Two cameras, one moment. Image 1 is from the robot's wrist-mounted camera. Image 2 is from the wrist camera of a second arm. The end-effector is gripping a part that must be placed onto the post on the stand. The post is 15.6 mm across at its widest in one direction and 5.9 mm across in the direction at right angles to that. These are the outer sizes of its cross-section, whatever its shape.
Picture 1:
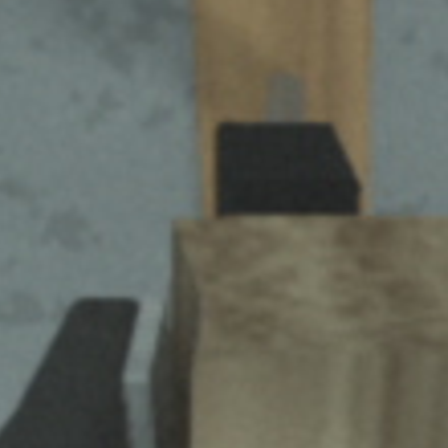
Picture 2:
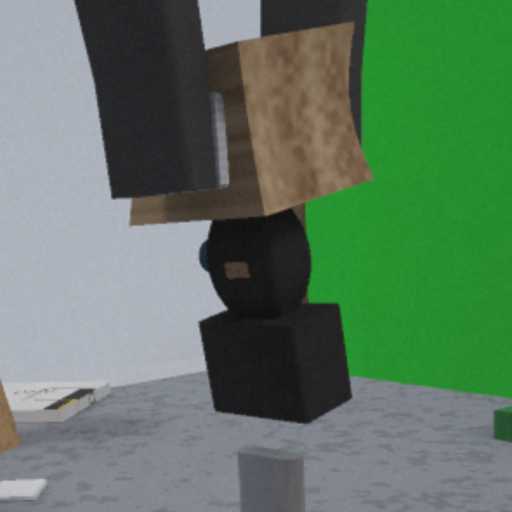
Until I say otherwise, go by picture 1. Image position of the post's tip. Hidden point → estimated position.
(278, 203)

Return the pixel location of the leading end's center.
(271, 211)

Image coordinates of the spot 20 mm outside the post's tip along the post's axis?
(272, 264)

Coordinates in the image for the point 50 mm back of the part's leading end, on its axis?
(333, 410)

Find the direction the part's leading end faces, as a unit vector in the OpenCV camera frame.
[-0.17, -0.50, 0.85]

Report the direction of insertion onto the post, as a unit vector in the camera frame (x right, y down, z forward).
[0.00, -0.49, 0.87]

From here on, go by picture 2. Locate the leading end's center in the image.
(281, 405)

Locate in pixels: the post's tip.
(269, 452)

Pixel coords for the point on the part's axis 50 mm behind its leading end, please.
(241, 158)

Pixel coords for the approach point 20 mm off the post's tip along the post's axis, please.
(265, 358)

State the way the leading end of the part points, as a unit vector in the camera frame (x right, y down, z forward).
[0.20, 0.94, 0.29]

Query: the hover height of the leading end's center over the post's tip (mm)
10 mm

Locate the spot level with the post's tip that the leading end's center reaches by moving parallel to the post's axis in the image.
(283, 454)

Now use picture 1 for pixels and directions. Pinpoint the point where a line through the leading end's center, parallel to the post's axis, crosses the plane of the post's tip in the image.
(274, 182)

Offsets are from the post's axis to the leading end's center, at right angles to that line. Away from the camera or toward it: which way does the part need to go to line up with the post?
away

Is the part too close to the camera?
Yes.

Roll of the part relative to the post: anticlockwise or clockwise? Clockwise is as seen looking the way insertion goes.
clockwise

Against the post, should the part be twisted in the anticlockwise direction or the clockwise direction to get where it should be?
anticlockwise

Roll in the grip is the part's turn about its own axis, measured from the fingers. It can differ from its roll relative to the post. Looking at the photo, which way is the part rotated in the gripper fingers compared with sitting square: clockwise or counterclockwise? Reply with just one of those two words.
clockwise

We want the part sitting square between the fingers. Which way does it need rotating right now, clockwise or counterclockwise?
It needs rotating counterclockwise, by 4°.

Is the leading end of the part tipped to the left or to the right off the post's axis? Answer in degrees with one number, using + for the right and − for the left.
-10

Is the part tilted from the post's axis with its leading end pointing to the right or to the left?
left

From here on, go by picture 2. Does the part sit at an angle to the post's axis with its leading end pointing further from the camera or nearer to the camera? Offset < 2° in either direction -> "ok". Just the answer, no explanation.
further

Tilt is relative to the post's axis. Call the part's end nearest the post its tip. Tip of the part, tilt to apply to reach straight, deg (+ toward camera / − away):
7°
